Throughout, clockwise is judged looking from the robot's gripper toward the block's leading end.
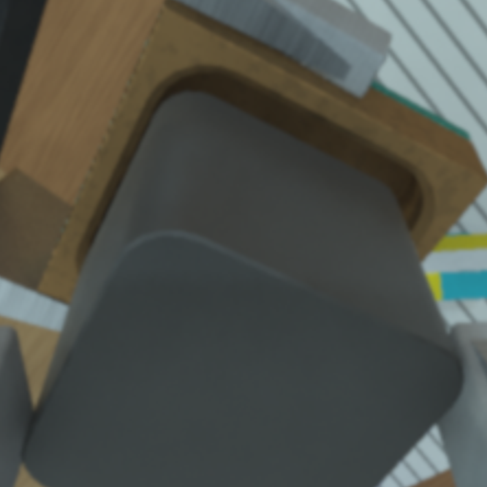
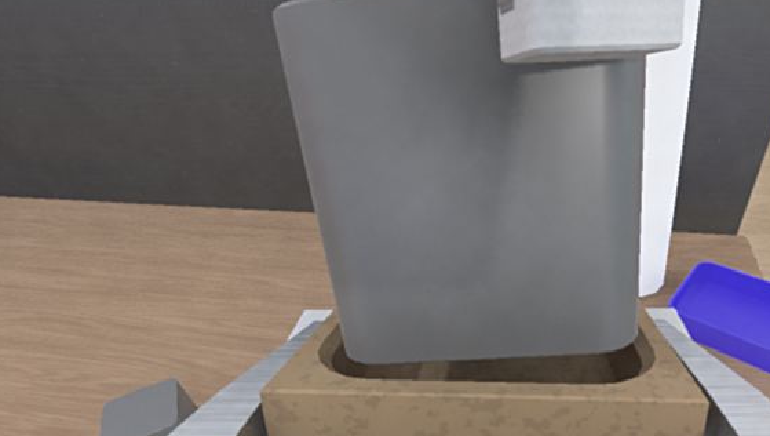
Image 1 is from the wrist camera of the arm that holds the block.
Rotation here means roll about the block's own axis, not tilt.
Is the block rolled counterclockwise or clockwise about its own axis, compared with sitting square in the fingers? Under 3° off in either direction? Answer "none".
Clockwise

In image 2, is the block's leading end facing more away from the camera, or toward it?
Away
